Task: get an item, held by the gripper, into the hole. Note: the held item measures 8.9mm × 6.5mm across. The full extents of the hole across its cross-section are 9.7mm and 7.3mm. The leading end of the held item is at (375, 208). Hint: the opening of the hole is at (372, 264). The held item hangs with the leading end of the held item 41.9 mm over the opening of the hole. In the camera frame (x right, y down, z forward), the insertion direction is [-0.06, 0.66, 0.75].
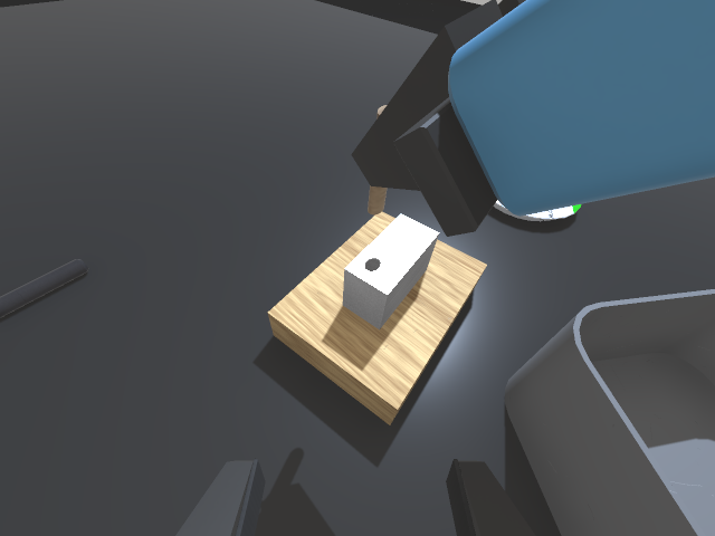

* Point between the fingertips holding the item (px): (378, 155)
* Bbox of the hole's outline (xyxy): [365, 258, 380, 270]
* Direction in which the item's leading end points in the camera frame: [-0.05, 0.61, 0.79]
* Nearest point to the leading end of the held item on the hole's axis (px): (381, 203)
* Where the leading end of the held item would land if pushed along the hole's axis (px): (367, 269)
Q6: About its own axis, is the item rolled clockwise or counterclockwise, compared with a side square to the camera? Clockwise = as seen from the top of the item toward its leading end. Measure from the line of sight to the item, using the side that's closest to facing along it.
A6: Clockwise
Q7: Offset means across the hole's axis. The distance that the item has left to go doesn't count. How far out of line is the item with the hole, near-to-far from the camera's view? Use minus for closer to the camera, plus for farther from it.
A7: -4.0 mm
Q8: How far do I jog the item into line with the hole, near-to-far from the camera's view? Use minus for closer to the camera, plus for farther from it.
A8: +4.0 mm
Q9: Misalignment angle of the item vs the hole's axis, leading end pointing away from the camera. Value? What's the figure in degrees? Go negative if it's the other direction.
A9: 3.5
